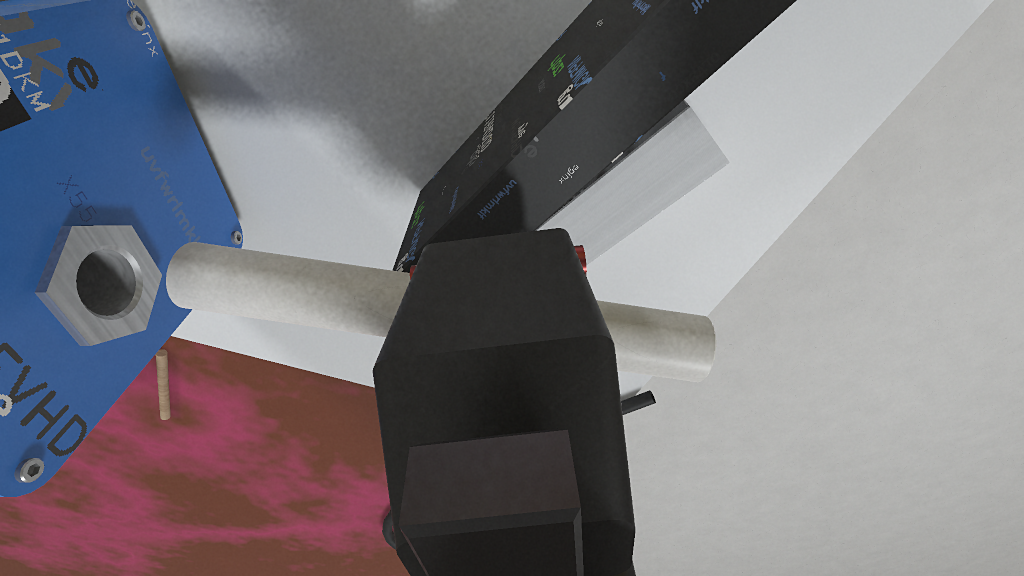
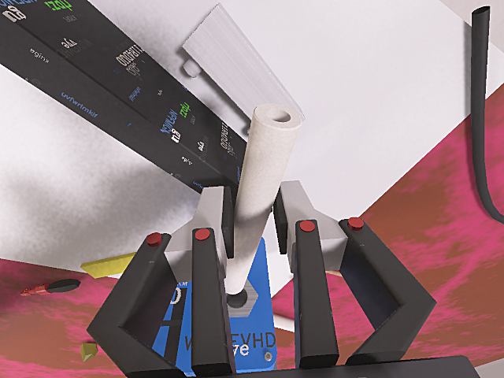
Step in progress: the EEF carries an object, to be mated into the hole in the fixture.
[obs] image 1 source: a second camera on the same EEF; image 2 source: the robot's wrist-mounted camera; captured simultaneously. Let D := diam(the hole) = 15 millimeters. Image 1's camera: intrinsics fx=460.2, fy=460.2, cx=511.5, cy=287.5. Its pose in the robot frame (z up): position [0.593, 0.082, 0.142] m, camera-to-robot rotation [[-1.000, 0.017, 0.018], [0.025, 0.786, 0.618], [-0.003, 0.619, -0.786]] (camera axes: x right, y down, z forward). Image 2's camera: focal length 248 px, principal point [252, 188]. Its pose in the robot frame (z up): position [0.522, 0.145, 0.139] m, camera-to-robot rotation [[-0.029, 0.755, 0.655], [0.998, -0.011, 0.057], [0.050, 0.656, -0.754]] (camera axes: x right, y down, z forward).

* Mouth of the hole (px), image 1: [112, 282]
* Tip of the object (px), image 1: [191, 275]
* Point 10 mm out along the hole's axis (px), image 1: [155, 281]
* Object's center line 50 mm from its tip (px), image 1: [415, 307]
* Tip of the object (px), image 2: [232, 282]
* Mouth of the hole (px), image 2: [236, 295]
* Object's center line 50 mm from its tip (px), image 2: [244, 237]
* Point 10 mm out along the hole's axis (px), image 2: [236, 288]
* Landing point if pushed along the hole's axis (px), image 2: [233, 297]
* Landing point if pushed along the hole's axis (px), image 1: [104, 276]
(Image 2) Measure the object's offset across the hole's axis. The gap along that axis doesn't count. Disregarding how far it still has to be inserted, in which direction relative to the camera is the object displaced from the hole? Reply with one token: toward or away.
toward
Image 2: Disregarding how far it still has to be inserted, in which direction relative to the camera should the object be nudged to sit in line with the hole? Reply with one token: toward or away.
away
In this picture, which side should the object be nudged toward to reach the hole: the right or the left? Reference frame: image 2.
It should be nudged toward the right.
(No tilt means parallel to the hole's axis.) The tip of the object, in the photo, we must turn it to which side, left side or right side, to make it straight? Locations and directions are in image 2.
right
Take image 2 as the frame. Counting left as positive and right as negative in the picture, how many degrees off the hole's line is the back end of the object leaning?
-8°
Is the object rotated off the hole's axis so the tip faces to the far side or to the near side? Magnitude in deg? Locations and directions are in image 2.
Far side, 5°
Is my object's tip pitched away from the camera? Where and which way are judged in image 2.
Yes.
